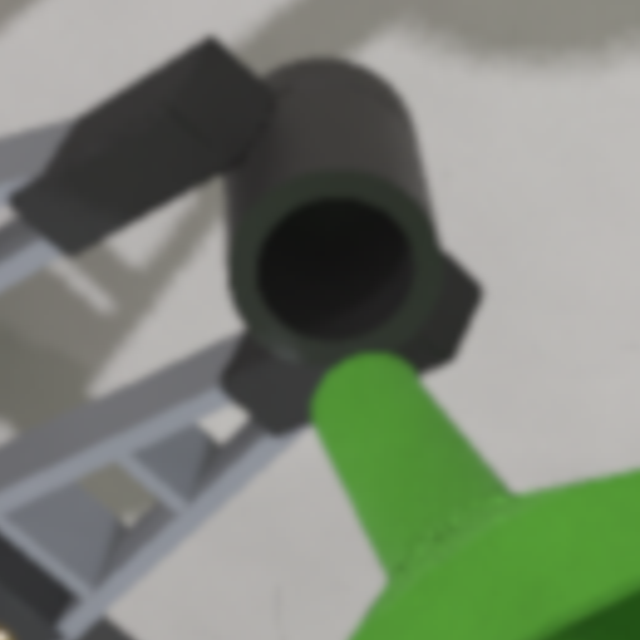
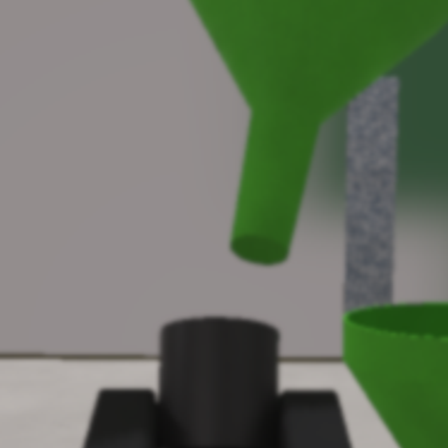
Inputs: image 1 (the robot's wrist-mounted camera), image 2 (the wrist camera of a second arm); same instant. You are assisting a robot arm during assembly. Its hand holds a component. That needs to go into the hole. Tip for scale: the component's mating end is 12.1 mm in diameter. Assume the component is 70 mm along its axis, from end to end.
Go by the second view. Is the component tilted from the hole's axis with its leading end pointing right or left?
Left
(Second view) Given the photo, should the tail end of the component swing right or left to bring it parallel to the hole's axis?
Left
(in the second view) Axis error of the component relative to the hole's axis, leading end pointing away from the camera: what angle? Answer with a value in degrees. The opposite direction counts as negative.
-10
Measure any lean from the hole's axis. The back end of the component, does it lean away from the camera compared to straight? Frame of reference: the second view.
Yes
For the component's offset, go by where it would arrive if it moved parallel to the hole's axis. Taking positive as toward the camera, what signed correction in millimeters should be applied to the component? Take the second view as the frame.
-3 mm
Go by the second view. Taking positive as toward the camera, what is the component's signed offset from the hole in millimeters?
+3 mm
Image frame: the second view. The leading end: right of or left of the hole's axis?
Right
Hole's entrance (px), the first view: x=335, y=269
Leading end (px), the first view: x=366, y=405
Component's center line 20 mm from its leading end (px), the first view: x=443, y=525
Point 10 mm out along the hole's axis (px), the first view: x=342, y=320
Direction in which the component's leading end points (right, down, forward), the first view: [-0.36, -0.31, 0.88]
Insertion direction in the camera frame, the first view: [-0.13, -0.31, 0.94]
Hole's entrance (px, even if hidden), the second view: x=219, y=332
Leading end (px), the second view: x=259, y=250
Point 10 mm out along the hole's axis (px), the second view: x=220, y=273
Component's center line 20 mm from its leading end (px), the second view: x=279, y=147
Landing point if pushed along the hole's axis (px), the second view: x=258, y=328
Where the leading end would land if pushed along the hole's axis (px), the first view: x=357, y=336
